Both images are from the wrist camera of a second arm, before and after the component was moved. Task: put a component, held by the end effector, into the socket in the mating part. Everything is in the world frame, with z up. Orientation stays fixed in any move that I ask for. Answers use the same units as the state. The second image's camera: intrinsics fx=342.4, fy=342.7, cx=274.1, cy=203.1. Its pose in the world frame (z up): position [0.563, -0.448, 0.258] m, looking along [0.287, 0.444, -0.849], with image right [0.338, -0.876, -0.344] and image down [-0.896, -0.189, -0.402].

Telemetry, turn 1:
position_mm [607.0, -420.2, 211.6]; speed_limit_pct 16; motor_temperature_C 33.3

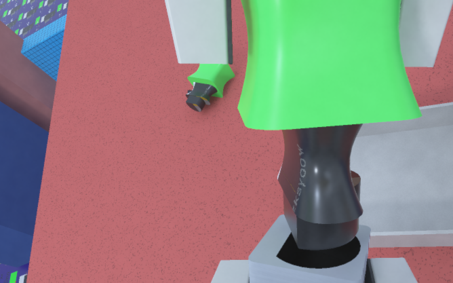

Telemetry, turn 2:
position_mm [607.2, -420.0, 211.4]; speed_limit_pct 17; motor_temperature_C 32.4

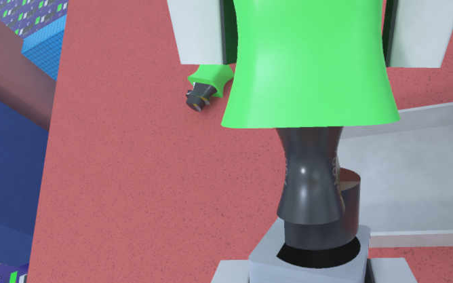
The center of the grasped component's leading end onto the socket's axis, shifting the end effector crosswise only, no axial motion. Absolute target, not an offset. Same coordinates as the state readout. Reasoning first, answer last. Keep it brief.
Now at [607.2, -420.0, 211.4]
Move by [-0.1, 0.0, 0.1]
x: 607.2 - 0.1 = 607.1
y: -420.0 + 0.0 = -420.0
z: 211.4 + 0.1 = 211.5
Answer: [607.1, -420.0, 211.5]
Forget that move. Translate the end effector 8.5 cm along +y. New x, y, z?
[607.2, -335.0, 211.4]
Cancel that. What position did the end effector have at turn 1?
[607.0, -420.2, 211.6]
